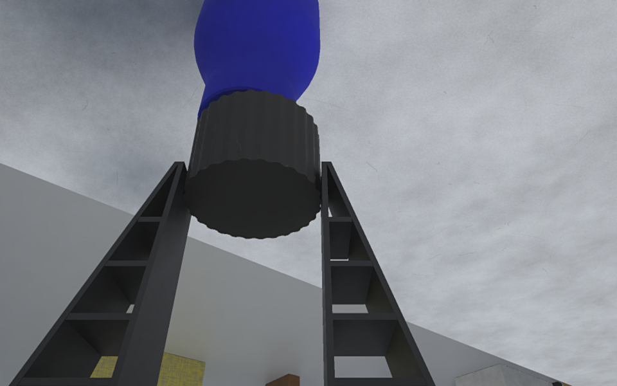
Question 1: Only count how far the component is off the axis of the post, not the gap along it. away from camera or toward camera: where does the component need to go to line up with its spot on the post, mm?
away from camera, 3.2 mm
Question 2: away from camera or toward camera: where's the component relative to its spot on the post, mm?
toward camera, 3.2 mm
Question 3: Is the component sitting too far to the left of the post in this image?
No
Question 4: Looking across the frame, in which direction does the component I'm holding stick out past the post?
To the right.
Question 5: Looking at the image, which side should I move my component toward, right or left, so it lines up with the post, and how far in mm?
Left, 4.4 mm
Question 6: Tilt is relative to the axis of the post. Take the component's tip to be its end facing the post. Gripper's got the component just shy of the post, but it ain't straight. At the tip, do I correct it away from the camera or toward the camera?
Away
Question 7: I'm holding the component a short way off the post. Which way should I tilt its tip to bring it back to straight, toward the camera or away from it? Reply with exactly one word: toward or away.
away
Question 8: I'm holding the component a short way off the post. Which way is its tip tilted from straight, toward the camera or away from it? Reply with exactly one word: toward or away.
toward
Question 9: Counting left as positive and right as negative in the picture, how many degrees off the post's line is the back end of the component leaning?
-2°
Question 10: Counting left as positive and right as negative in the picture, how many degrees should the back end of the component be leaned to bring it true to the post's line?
2°
